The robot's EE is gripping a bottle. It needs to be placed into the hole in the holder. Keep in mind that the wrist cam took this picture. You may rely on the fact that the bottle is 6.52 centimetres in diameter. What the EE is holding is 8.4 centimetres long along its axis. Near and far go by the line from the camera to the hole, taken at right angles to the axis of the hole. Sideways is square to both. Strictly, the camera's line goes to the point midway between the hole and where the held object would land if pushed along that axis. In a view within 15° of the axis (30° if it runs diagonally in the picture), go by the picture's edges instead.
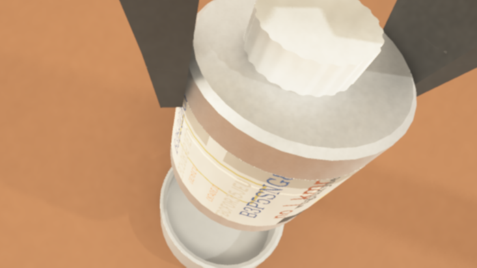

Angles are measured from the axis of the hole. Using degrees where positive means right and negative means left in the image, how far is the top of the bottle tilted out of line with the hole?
3°

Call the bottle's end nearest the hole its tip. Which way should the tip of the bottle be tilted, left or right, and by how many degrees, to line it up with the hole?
Right, 3 degrees

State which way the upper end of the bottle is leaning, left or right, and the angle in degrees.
Right, 3 degrees
